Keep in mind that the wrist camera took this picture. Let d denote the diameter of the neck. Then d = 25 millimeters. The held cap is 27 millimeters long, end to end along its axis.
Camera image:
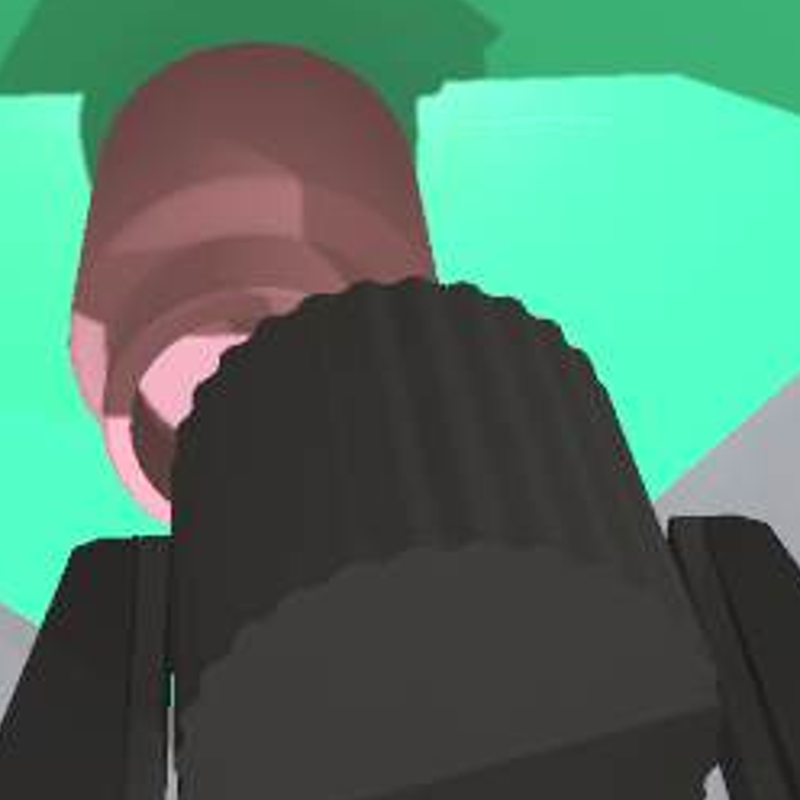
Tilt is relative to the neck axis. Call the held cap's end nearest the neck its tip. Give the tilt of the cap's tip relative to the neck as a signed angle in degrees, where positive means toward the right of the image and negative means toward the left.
-2.2°
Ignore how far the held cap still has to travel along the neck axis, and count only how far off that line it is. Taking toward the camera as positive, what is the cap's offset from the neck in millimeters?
8 mm
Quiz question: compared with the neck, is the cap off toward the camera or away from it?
Toward it
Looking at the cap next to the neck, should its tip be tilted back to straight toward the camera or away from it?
Its tip should be tilted back away from the camera.
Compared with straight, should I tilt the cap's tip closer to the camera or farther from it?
Farther from the camera.
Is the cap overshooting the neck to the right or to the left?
right
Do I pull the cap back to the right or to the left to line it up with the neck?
left
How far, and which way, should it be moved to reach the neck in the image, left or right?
10 mm left
